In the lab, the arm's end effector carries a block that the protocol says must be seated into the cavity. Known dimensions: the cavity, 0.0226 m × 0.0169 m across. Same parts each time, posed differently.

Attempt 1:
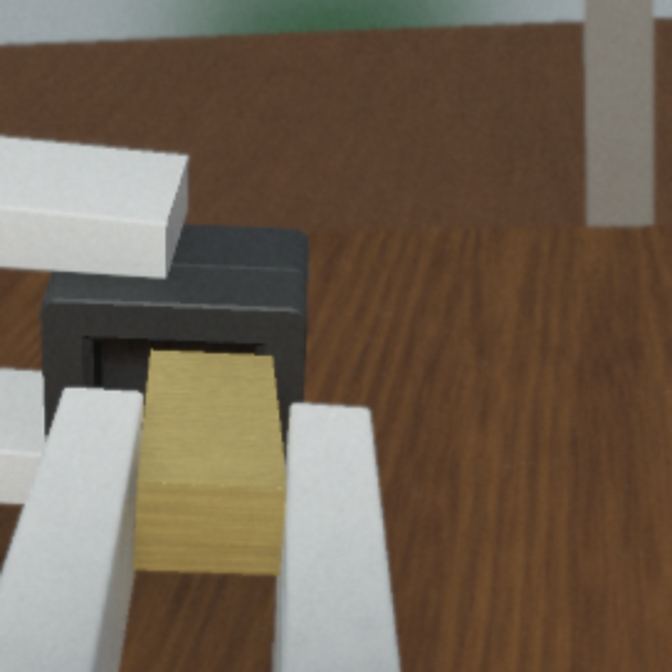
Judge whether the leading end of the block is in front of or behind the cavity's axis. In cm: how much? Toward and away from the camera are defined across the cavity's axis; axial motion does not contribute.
0.99 cm in front
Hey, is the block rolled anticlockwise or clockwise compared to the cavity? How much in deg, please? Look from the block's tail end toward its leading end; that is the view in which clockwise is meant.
2 degrees clockwise
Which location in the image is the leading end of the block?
(209, 389)
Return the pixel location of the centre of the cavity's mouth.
(173, 400)

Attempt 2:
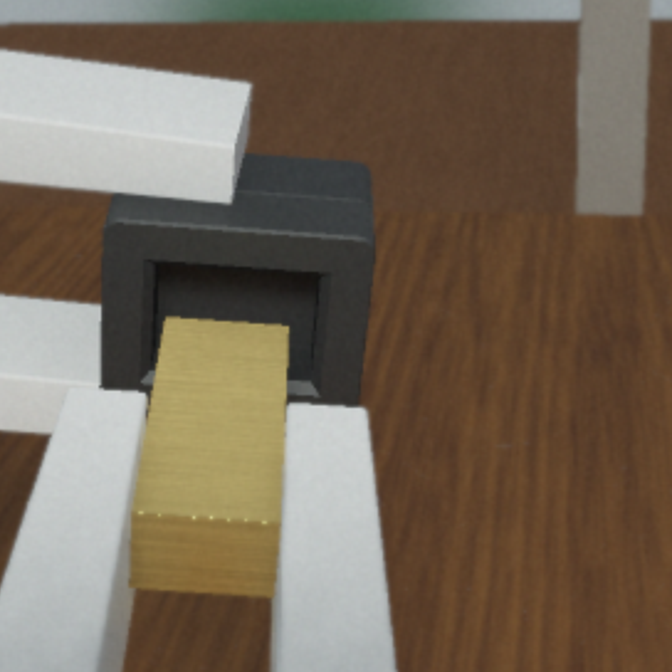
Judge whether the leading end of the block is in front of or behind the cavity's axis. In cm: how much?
0.29 cm in front
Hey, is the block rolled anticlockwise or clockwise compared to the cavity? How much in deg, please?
0 degrees
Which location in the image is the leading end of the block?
(225, 355)
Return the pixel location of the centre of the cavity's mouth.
(233, 329)

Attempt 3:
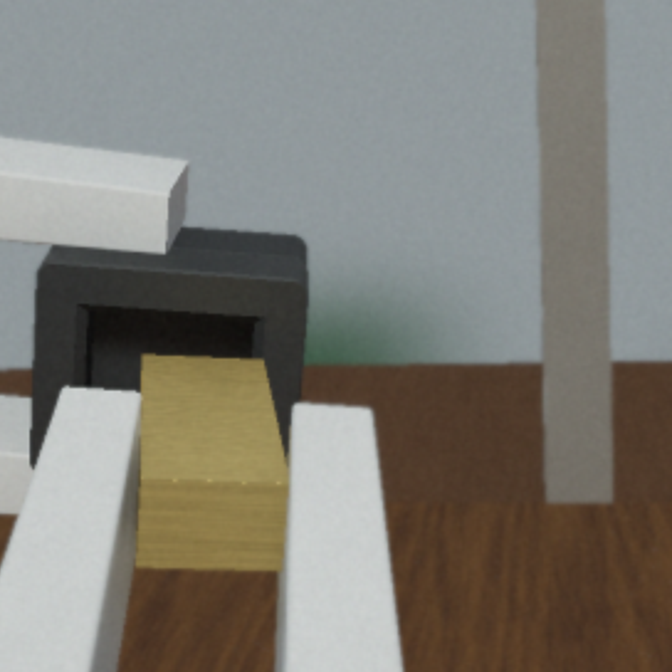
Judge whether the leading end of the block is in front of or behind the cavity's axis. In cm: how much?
0.15 cm in front
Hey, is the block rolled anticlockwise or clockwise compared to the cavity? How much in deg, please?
0 degrees
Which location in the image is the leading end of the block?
(200, 393)
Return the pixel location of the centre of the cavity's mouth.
(166, 379)

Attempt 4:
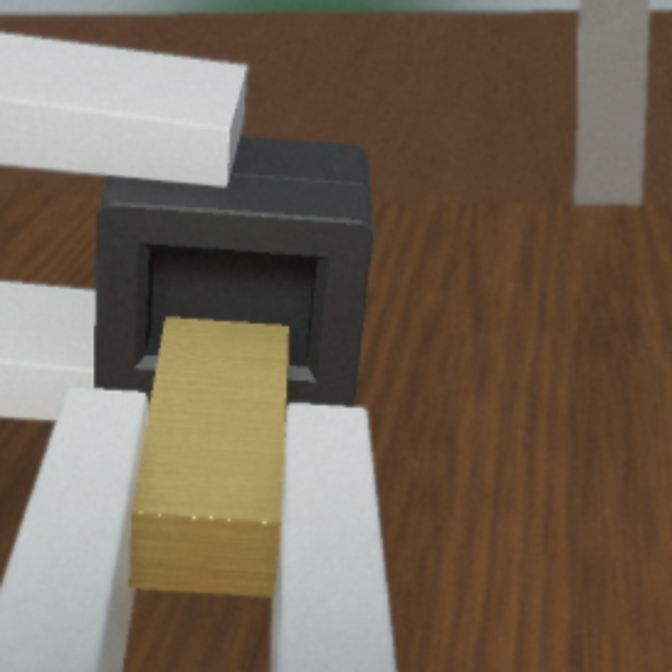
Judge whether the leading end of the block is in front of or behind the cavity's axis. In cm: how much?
0.00 cm
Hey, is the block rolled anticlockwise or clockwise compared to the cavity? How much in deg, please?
0 degrees
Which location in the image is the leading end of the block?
(225, 355)
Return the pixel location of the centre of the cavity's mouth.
(229, 313)
